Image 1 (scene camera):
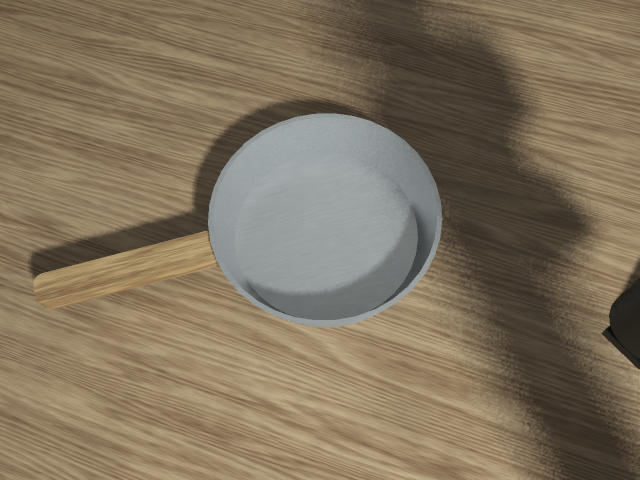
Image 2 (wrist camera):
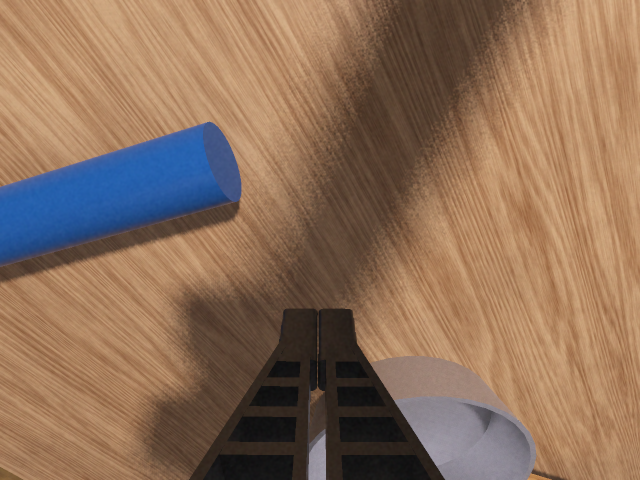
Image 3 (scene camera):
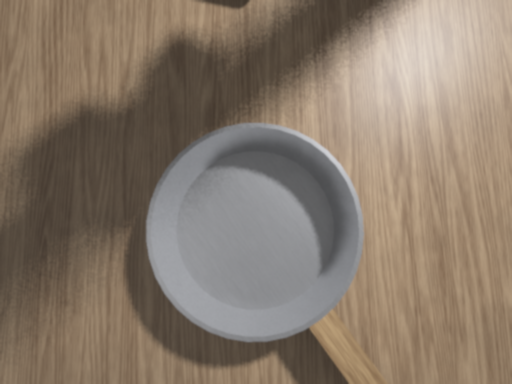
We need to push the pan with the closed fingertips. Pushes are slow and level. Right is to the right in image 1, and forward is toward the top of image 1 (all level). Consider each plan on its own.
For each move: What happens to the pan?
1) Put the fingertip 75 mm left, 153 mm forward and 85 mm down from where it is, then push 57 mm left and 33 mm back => It slides along with almost no turn.
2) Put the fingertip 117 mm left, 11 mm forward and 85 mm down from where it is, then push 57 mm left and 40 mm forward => It slides, and turns clockwise by about 10° (seen from above).
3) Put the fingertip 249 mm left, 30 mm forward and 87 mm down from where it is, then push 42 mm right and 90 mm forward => It slides, and turns clockwise by about 30° (seen from above).
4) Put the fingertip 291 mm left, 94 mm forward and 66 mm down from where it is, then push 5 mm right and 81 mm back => It slides, and turns counterclockwise by about 25° (seen from above).
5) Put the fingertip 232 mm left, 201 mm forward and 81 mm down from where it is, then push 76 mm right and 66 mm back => It slides, and turns clockwise by about 20° (seen from above).
